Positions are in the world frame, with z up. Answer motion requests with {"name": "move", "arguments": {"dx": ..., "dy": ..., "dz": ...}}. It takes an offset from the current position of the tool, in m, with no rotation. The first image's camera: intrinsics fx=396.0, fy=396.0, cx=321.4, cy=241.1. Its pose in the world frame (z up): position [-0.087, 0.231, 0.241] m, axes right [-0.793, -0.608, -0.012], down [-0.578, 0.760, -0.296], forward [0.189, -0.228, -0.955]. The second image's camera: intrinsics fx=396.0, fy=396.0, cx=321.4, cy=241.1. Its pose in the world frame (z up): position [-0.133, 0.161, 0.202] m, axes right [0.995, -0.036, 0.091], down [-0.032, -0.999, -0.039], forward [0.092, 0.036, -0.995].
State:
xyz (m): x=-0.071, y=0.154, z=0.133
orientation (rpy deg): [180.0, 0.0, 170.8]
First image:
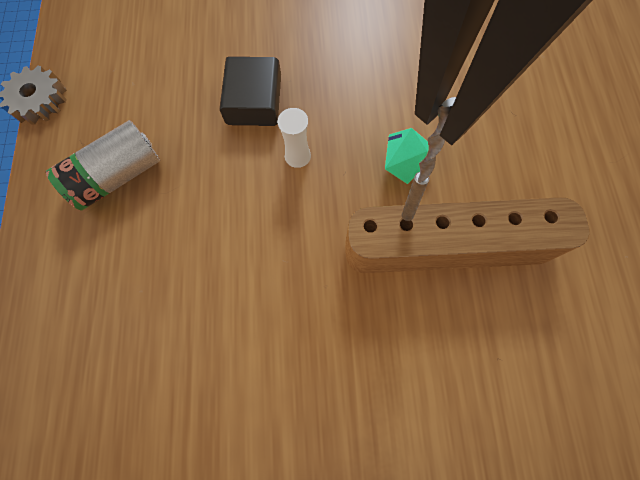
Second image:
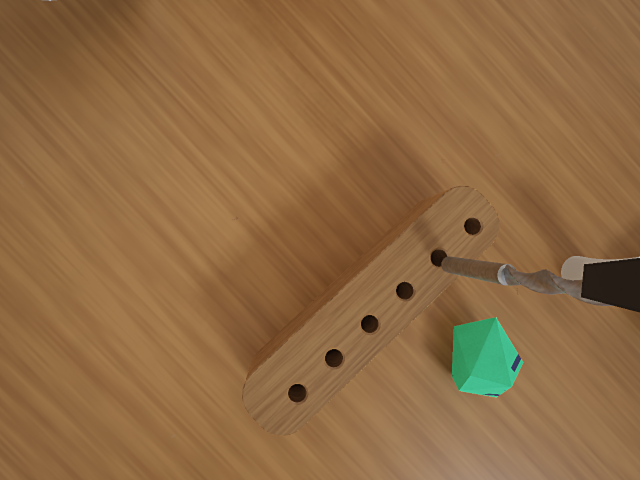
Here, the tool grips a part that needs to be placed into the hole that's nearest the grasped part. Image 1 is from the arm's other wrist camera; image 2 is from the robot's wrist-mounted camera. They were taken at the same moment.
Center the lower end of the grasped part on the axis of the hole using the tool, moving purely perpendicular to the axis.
{"name": "move", "arguments": {"dx": -0.002, "dy": 0.002, "dz": 0.000}}

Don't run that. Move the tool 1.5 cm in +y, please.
{"name": "move", "arguments": {"dx": 0.000, "dy": 0.015, "dz": 0.000}}
